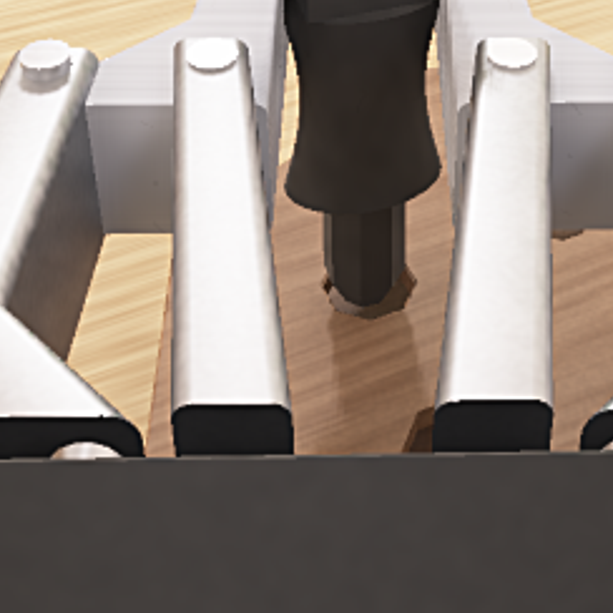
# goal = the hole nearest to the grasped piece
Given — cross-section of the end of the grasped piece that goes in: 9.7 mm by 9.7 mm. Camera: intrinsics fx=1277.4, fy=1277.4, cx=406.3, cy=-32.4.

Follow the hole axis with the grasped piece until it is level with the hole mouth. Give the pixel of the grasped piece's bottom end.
(364, 290)
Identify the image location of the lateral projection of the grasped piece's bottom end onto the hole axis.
(368, 282)
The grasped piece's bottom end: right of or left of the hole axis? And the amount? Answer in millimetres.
0.6 mm left
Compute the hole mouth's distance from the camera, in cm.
17.4 cm
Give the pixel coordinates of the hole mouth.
(368, 283)
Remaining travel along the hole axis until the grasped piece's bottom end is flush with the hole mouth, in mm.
0.2 mm
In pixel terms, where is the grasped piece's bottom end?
(364, 290)
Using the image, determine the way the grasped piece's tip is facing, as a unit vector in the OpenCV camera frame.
[-0.01, 0.85, 0.52]
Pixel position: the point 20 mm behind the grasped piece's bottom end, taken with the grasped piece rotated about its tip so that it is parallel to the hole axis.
(364, 172)
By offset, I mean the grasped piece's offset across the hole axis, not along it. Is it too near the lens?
Yes
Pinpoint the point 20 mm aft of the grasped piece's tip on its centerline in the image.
(363, 172)
